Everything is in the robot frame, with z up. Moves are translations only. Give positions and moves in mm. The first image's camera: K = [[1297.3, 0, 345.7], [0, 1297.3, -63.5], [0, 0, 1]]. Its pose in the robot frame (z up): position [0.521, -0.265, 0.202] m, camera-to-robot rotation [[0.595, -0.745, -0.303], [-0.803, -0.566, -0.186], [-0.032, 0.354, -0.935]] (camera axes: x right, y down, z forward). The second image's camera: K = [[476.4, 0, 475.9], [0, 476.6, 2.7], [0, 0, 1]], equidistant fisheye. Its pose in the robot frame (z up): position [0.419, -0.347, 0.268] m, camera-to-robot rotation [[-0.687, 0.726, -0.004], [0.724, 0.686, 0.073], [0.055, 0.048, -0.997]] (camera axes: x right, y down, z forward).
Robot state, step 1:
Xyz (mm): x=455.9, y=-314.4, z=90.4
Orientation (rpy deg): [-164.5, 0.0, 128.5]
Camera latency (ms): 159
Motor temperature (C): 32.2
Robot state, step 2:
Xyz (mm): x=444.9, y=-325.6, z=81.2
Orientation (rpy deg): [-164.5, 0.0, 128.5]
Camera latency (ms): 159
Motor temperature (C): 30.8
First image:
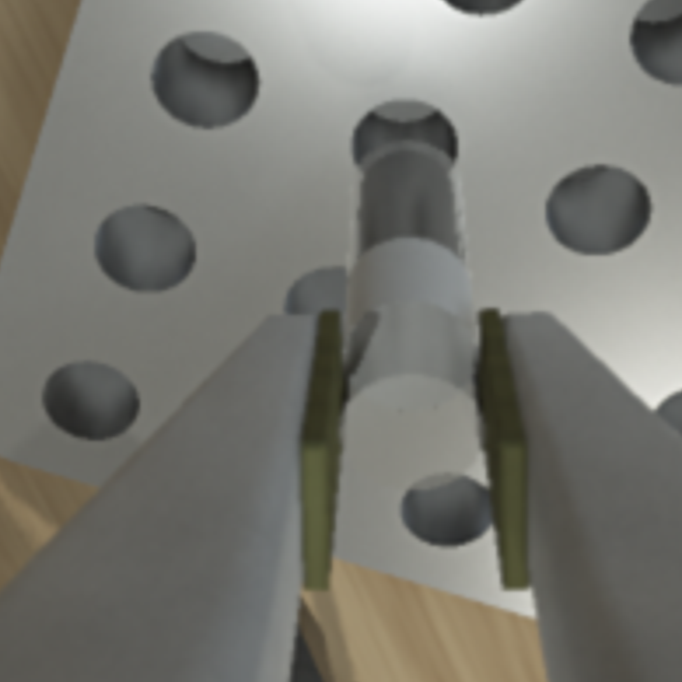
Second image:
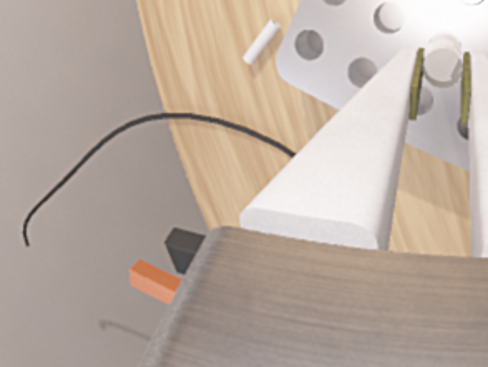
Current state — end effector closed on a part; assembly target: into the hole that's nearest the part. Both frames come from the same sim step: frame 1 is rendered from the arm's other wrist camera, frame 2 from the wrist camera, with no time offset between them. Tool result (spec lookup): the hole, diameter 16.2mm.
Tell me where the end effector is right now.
x=444.9, y=-325.6, z=81.2
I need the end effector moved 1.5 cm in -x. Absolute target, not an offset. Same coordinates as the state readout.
x=429.9, y=-325.6, z=81.2
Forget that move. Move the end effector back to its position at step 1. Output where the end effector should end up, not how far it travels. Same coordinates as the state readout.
x=455.9, y=-314.4, z=90.4
